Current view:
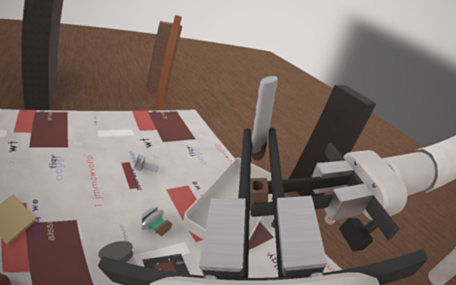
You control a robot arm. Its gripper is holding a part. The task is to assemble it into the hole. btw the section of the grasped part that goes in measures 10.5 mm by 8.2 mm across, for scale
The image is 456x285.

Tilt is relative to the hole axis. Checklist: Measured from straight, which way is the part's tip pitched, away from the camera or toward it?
The tip is pitched 3° toward the camera.

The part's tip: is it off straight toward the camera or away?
Toward, by 3°.

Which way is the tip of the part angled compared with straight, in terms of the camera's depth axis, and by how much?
Toward the camera, 3°

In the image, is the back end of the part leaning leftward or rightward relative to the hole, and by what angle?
Rightward, 7°

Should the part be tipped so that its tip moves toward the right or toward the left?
Its tip should move toward the right.

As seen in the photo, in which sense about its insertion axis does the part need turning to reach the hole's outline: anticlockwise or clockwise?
anticlockwise

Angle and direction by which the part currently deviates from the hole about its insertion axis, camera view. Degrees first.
29° clockwise
